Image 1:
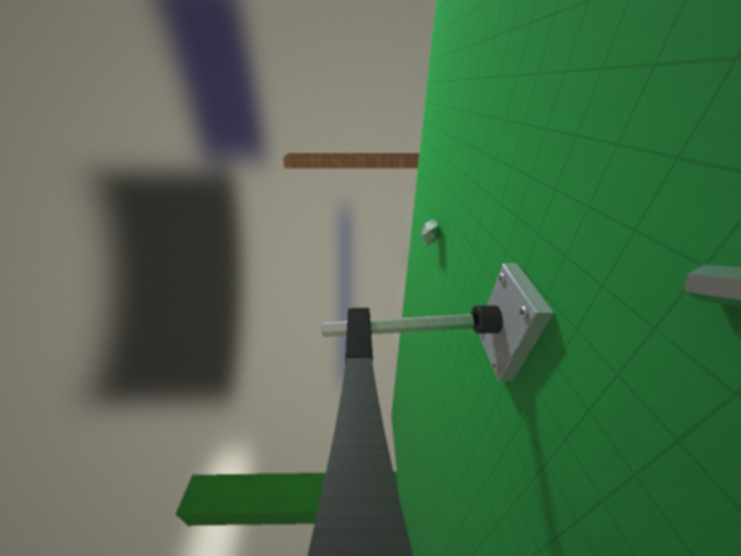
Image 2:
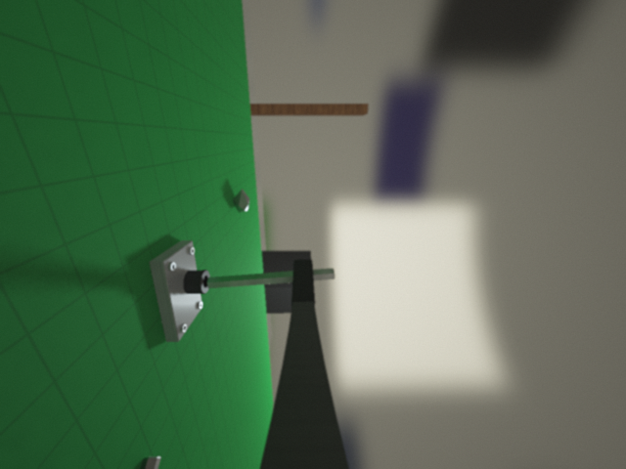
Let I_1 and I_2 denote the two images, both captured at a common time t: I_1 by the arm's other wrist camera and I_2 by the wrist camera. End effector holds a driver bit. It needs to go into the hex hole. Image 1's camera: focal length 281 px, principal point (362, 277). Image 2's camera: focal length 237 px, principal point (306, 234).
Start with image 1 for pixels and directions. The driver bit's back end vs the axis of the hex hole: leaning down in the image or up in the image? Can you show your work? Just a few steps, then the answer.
Tip at (472, 321)
50 mm back along its center line: (380, 326)
If it were straight, that would be at (380, 321)
The difference has a component of 4.5 px down in the image
At about 1.85 px/mm, that's 4.5 / 1.85 = 2.4 mm
Its back end leans asin(2.4 / 50) = 3° that way, so its tip points up in the image
Answer: Down

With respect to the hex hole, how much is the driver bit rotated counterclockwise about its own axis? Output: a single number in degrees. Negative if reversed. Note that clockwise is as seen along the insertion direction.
1

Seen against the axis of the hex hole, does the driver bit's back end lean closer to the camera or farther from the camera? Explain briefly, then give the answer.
If it were straight, the driver bit would be seen about 68° from end-on
It's seen about 71° from end-on
Its back end leans 71 - 68 = 3° farther from the camera, so its tip points closer to the camera
Answer: Farther

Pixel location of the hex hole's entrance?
(476, 319)

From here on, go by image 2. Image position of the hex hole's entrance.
(205, 281)

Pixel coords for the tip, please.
(209, 282)

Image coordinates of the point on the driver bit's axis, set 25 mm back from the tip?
(246, 280)

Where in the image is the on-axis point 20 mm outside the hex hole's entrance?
(236, 281)

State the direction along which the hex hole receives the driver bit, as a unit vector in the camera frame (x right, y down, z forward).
[-1.00, 0.01, -0.01]

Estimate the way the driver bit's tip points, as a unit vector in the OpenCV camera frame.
[-1.00, 0.08, 0.01]

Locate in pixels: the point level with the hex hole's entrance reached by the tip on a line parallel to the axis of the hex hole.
(205, 282)

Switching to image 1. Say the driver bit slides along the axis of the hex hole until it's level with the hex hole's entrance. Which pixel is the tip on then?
(476, 321)

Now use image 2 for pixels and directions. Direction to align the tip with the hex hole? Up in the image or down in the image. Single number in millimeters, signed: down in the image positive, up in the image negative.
-0.8
